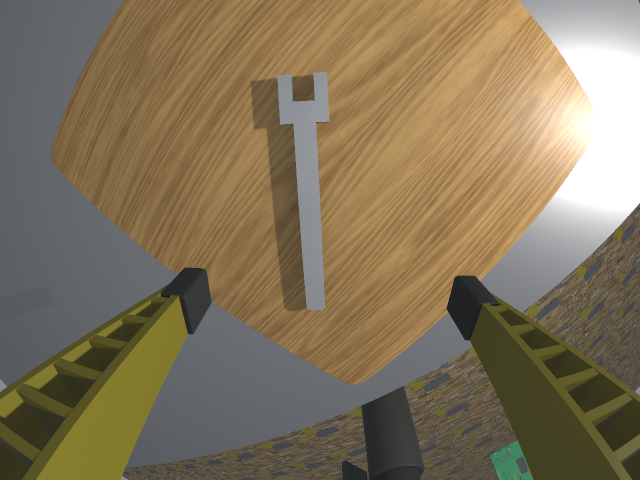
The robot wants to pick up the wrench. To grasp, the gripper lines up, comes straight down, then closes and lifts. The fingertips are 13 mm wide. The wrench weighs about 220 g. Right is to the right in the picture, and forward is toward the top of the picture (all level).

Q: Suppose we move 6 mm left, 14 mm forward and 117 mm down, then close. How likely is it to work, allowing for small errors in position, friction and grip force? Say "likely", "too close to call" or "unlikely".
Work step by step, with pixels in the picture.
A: Open fingertips: [255, 189] and [382, 193]
Their height above the table: 4 mm
Way in: clear.
The fingers overlap it by 5 mm from their tips.
Width at the pads: 15 mm
Once gripped, the pads press on it head-on.
Weight: about 220 g
Center of mass: [308, 189], 1 mm horizontally from the middle of where it's gripped
The pads can hold that.
Answer: likely
